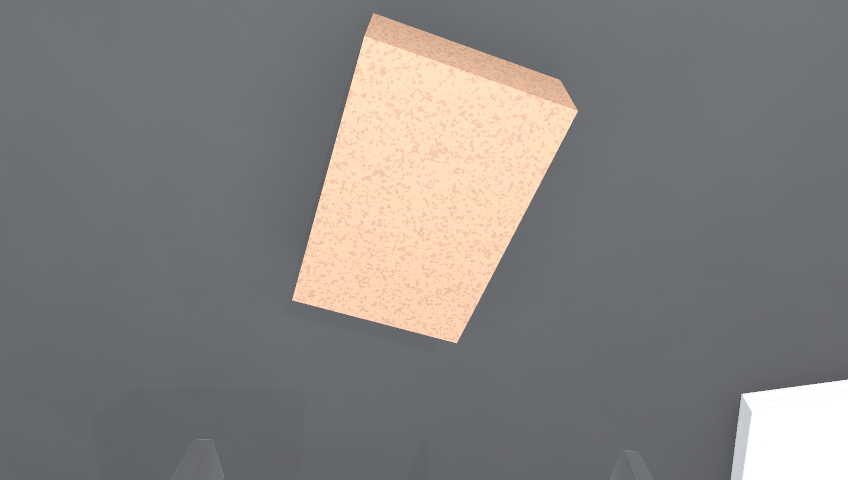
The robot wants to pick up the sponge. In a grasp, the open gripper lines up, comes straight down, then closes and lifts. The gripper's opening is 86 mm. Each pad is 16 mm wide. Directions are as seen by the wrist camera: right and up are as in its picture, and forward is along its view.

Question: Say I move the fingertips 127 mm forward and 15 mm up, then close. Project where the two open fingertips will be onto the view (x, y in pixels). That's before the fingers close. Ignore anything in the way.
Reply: (323, 313) and (516, 319)

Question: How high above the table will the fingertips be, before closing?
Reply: 13 mm

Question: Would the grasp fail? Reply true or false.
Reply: true

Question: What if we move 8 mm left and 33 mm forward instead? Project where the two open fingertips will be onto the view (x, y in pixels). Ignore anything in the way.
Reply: (233, 412) and (545, 420)

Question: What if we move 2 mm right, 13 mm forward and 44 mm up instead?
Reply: (245, 254) and (601, 265)

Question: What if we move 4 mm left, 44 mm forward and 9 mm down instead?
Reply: (260, 430) and (551, 438)

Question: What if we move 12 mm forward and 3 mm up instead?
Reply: (237, 423) and (596, 433)

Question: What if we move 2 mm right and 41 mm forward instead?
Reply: (275, 403) and (571, 411)
